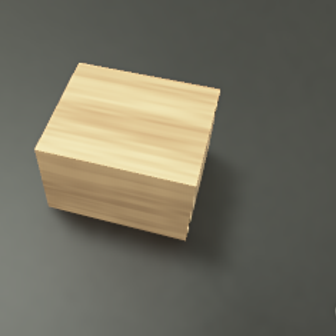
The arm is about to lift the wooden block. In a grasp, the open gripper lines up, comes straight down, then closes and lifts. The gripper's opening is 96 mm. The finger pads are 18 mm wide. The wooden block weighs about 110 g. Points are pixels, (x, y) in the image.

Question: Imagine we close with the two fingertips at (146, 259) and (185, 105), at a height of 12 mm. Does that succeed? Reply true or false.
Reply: true
